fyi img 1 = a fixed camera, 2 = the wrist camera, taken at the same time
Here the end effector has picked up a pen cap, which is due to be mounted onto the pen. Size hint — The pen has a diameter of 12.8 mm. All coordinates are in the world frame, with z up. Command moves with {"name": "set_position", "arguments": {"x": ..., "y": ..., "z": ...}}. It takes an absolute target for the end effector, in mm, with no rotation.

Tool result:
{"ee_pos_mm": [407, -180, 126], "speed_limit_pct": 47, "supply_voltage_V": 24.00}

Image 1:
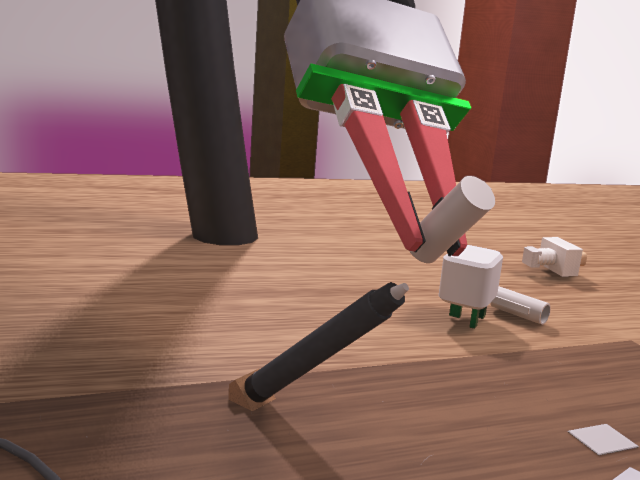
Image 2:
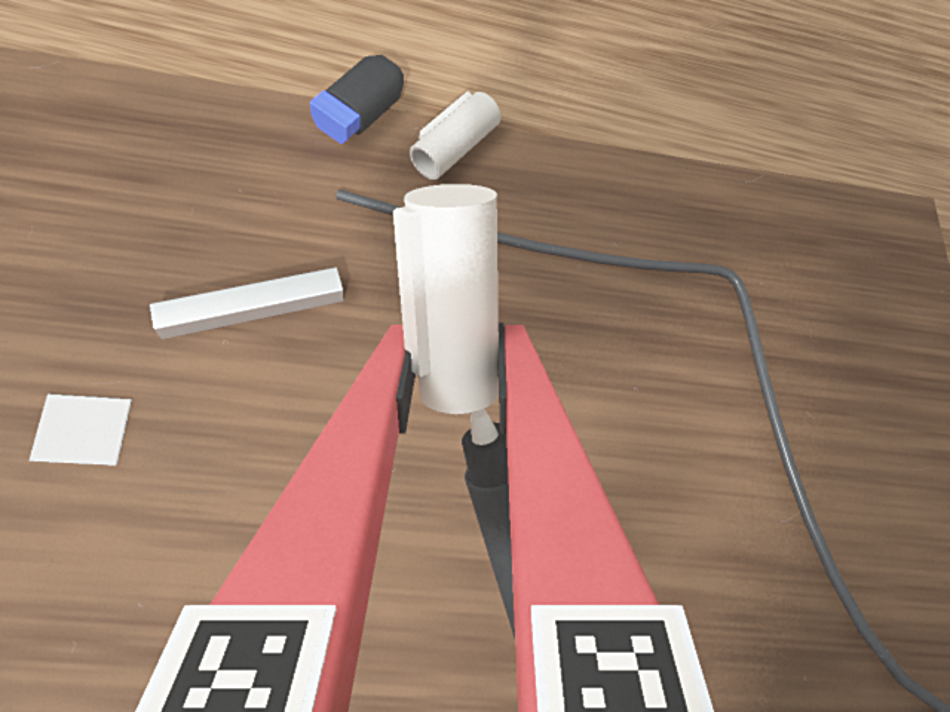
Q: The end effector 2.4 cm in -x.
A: {"name": "set_position", "arguments": {"x": 383, "y": -180, "z": 126}}
